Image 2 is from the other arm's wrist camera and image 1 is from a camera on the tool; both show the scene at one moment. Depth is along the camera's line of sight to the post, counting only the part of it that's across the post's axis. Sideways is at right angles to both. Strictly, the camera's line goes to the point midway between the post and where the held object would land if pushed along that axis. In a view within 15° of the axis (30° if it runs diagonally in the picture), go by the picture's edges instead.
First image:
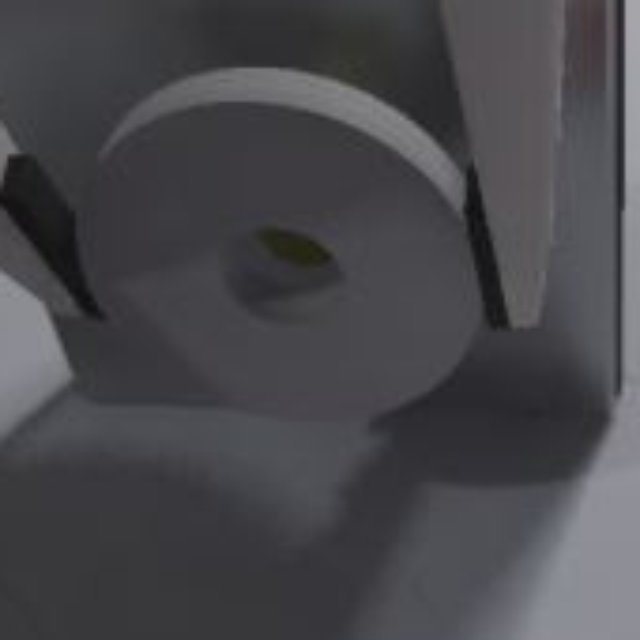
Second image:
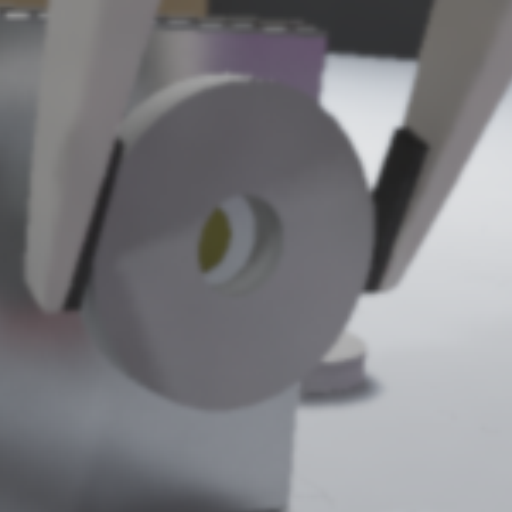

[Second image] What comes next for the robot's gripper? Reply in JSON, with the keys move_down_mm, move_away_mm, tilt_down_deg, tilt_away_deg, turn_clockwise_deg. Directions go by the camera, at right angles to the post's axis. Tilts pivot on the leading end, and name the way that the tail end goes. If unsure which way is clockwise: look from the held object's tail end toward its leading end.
{"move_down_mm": 0.8, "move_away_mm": 0.1, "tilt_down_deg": 0, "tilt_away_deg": -1, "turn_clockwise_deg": 0}
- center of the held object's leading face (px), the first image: (295, 241)
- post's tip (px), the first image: (300, 230)
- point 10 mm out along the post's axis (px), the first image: (281, 286)
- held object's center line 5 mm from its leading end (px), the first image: (286, 269)
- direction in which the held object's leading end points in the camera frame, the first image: [0.00, -0.71, 0.71]
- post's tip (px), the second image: (199, 237)
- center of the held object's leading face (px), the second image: (213, 236)
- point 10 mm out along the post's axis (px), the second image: (240, 253)
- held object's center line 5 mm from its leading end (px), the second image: (234, 243)
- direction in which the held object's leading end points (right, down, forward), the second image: [-0.52, -0.10, 0.85]
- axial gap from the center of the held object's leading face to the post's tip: 3 mm
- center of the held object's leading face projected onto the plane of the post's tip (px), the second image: (201, 231)
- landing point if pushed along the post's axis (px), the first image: (300, 225)
